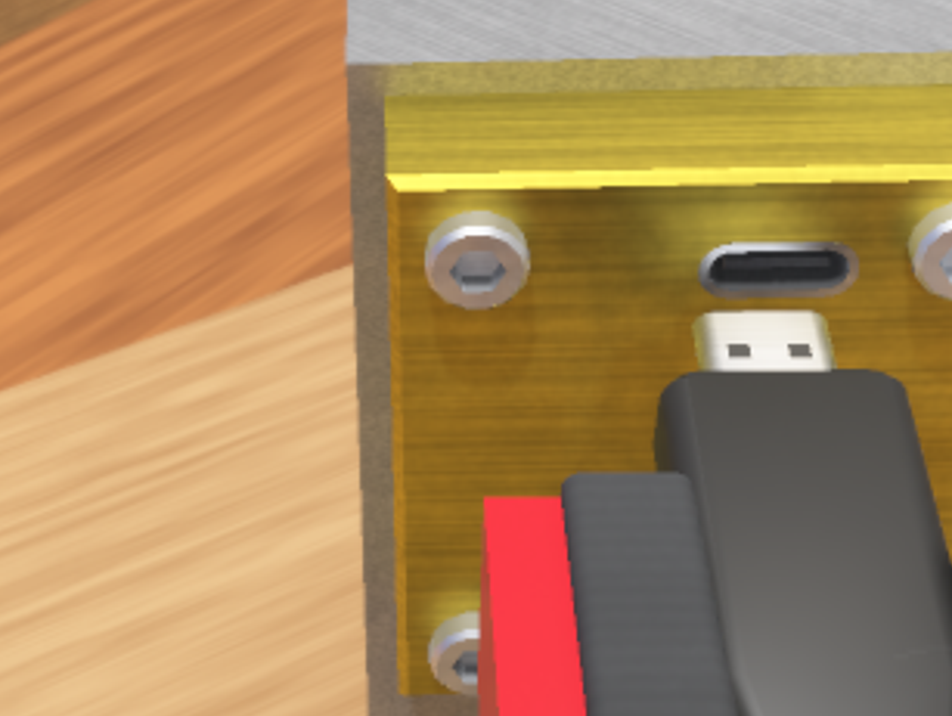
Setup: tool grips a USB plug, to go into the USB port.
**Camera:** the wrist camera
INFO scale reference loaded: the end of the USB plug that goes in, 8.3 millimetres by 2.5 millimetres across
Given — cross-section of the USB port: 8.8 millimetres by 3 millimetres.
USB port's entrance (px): (778, 270)
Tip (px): (758, 322)
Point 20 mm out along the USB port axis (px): (842, 493)
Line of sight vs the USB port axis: 38°
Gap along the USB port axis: 2 mm
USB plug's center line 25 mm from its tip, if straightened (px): (837, 626)
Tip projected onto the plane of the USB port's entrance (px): (752, 298)
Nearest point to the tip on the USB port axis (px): (785, 293)

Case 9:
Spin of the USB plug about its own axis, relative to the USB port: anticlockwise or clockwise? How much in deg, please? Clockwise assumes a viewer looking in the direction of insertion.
Clockwise, 1°

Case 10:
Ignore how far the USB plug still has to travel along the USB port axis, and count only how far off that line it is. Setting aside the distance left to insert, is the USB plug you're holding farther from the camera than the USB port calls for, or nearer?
Farther

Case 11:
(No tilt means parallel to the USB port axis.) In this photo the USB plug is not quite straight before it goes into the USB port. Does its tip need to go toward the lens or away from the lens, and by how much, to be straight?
Away from the lens, 10°

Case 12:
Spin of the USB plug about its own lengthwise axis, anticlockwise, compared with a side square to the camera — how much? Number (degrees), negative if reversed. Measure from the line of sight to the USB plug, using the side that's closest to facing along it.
-14

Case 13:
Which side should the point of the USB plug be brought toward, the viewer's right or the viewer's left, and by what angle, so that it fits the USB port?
The viewer's left, 3°

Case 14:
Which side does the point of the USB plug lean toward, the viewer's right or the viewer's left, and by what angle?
The viewer's right, 3°
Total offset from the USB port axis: 3 mm
